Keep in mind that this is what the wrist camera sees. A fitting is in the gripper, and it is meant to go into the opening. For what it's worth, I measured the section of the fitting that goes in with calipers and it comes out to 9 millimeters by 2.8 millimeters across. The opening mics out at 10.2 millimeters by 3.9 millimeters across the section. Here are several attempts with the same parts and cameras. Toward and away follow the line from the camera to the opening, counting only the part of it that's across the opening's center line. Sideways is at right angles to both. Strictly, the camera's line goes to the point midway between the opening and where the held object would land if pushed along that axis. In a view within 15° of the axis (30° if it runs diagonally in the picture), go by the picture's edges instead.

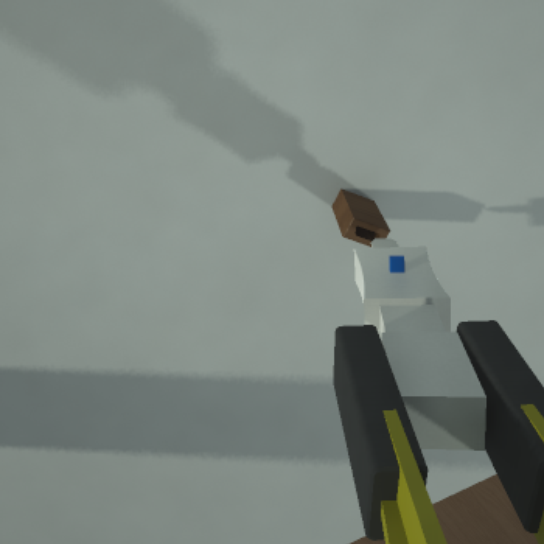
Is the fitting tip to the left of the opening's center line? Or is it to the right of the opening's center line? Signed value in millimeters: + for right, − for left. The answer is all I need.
4.1
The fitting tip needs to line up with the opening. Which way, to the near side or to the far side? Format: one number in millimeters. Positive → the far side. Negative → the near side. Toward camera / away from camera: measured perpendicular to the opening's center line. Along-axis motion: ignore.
-2.5
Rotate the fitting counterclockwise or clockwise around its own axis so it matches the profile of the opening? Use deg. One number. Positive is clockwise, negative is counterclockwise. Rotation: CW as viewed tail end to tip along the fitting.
28
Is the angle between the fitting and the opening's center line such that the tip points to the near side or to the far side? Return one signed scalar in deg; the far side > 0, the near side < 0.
6
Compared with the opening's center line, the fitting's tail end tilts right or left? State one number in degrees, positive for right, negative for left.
-5
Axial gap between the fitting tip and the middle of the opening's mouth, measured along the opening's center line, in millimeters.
3.2 mm

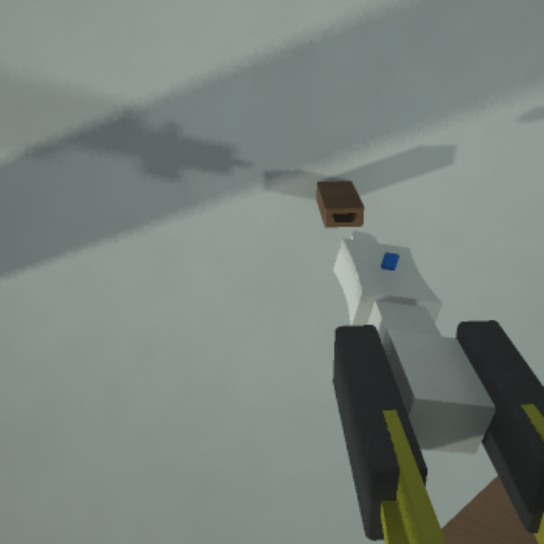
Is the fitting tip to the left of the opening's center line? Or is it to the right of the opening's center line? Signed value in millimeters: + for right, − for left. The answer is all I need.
3.0
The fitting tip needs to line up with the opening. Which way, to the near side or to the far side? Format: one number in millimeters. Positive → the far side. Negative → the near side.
2.0
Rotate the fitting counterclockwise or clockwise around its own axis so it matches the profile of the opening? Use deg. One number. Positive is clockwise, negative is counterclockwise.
-12
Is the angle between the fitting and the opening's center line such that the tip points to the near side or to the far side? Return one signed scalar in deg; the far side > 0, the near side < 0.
0
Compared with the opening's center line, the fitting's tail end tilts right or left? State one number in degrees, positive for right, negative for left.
0
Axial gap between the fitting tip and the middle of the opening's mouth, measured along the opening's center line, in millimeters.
15.2 mm

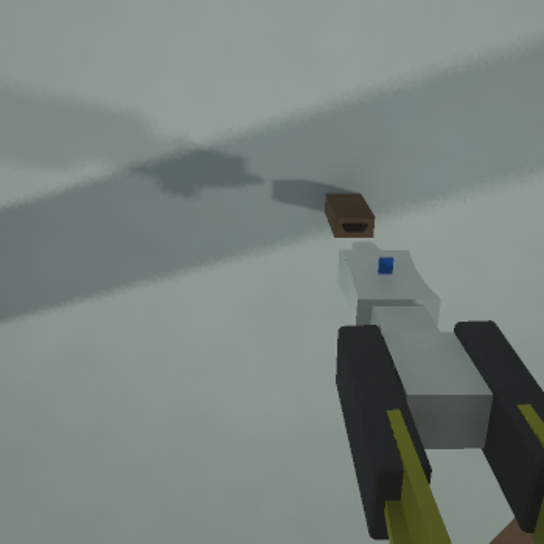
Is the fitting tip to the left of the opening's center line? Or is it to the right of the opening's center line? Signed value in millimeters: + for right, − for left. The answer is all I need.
-0.3
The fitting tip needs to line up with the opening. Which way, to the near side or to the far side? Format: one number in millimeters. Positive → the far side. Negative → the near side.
0.2
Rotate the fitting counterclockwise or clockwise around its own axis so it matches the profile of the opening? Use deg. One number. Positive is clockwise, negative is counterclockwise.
0
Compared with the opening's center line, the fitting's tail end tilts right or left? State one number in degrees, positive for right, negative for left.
0
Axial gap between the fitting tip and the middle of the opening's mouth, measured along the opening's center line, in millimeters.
11.4 mm

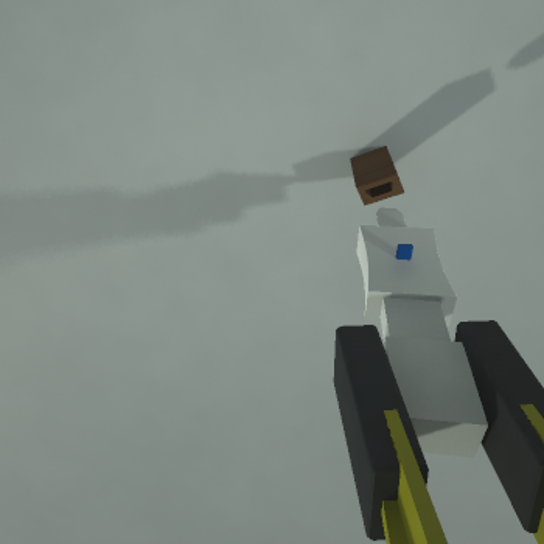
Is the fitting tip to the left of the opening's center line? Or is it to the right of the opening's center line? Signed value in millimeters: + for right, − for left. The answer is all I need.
0.6
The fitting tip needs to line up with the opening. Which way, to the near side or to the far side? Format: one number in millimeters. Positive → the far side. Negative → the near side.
-3.6
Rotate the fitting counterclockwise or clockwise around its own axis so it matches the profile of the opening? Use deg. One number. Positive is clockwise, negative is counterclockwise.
-24
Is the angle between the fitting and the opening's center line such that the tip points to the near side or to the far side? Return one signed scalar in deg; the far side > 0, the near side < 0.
-8
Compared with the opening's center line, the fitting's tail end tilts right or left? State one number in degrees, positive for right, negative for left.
-3
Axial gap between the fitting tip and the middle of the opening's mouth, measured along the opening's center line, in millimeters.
7.2 mm

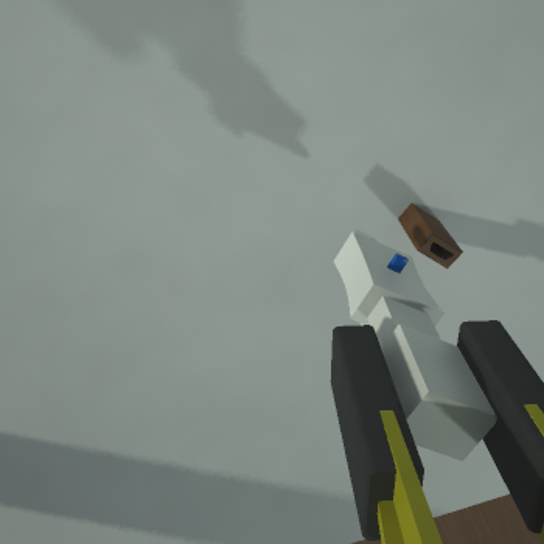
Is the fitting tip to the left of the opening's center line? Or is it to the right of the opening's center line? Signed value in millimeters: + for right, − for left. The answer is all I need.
-21.4
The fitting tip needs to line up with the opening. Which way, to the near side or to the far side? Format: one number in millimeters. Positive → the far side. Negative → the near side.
23.8
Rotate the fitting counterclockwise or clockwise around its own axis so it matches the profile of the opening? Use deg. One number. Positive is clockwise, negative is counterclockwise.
8
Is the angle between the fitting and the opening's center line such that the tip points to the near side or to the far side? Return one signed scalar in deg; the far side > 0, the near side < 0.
0
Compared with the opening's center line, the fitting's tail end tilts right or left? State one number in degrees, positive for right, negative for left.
0
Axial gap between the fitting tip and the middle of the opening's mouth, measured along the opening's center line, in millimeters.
2.2 mm

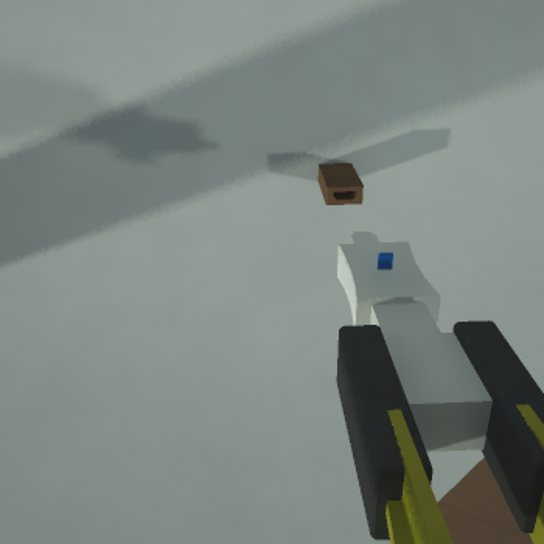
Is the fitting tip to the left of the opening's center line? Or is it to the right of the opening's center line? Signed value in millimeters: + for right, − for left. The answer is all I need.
0.0
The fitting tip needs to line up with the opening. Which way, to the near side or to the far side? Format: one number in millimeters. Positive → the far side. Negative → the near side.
0.0
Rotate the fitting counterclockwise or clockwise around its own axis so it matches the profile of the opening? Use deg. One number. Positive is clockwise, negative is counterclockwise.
0
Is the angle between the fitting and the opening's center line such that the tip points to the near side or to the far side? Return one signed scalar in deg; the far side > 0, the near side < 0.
0
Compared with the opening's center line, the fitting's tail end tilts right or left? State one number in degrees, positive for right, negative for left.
0
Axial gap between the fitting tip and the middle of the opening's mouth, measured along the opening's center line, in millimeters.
26.9 mm

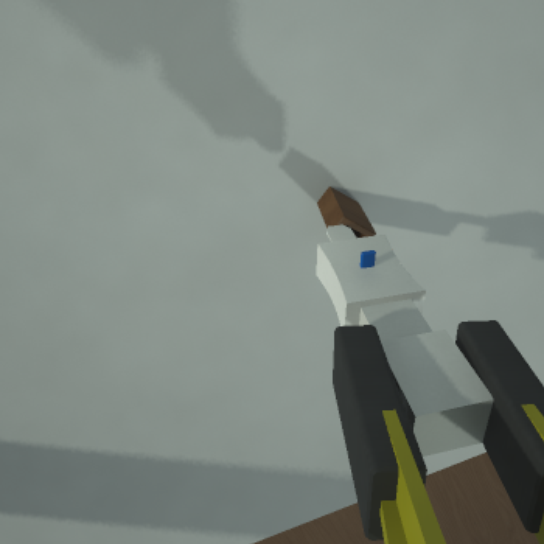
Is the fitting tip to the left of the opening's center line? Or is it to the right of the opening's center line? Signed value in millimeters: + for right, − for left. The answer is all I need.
-4.8
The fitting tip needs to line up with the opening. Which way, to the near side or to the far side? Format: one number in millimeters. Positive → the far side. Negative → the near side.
7.5
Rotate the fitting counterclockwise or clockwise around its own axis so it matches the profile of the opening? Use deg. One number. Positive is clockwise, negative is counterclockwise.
34
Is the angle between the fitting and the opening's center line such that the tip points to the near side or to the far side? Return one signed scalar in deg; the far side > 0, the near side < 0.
-5
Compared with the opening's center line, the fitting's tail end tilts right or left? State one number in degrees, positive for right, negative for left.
4
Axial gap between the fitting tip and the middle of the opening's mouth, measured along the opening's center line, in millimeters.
2.0 mm

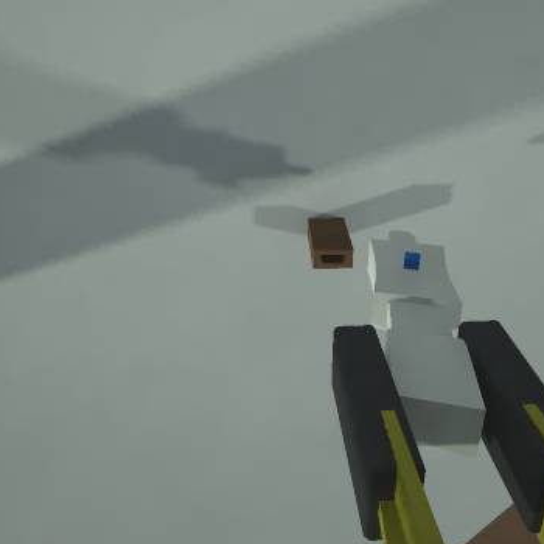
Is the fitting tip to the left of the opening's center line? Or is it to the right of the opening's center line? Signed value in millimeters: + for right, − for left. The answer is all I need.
26.3
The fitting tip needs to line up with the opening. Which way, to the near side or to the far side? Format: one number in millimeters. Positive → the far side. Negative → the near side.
8.3
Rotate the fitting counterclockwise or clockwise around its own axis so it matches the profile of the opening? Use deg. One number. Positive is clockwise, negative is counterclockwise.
0
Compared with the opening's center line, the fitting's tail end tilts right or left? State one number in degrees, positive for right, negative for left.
-10
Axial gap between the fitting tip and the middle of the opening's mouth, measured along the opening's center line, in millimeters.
7.3 mm
